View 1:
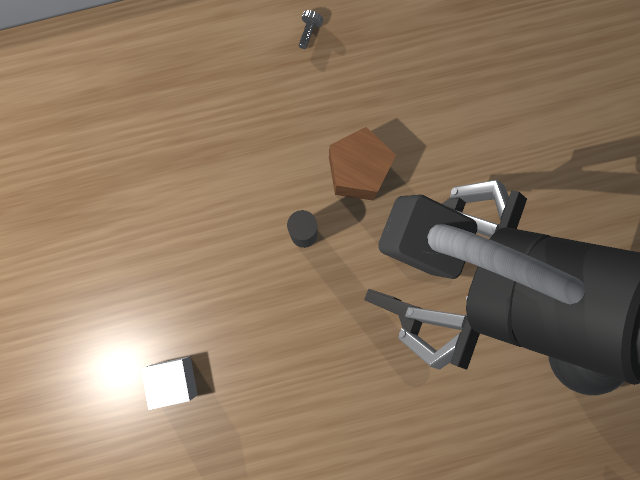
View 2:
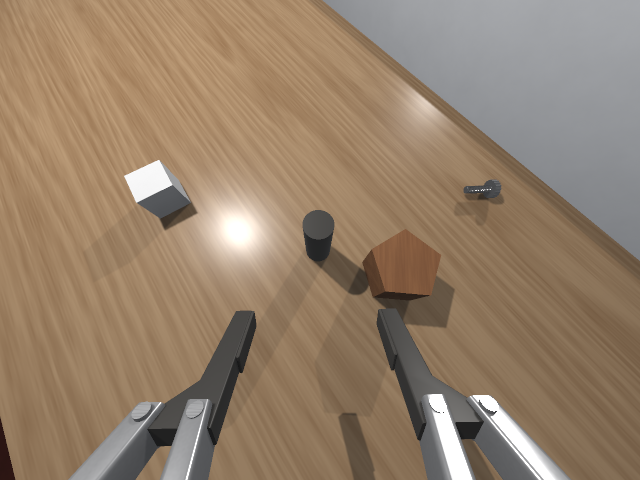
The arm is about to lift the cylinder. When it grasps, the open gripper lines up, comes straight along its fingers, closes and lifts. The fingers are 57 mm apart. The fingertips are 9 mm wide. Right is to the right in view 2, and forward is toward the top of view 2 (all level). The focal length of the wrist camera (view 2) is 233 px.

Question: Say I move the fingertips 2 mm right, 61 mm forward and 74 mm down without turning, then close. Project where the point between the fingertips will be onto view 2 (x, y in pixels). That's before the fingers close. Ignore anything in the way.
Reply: [318, 244]

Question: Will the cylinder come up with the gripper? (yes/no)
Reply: yes

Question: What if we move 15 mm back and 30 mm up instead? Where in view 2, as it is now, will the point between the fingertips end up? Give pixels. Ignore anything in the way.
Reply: [316, 361]

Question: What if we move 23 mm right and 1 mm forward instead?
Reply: [366, 316]

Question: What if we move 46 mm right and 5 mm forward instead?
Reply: [412, 305]

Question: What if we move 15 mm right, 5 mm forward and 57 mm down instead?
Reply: [338, 312]

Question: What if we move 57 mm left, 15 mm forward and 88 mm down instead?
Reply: [248, 300]

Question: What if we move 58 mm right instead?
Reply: [439, 317]

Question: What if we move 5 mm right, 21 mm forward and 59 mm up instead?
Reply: [337, 227]
